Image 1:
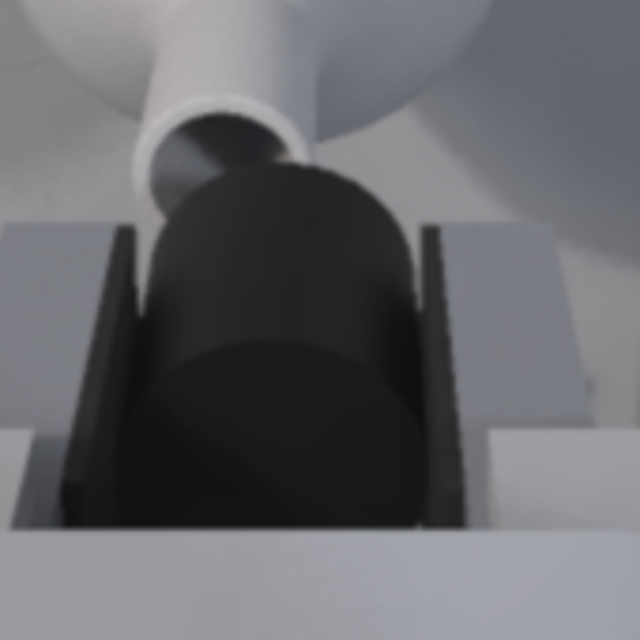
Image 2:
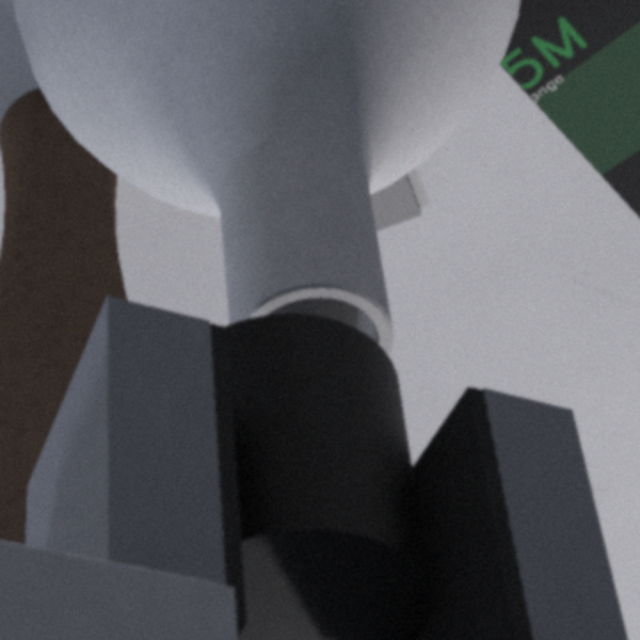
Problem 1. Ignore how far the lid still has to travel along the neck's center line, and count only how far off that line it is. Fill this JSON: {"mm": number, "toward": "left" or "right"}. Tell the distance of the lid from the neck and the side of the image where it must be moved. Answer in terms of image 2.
{"mm": 3, "toward": "right"}
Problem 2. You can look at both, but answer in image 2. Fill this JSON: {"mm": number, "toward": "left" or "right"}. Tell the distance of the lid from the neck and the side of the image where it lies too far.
{"mm": 3, "toward": "left"}
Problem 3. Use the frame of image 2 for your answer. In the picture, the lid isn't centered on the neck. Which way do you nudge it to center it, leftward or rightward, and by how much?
Rightward, 3 mm
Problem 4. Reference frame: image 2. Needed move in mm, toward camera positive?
-4 mm
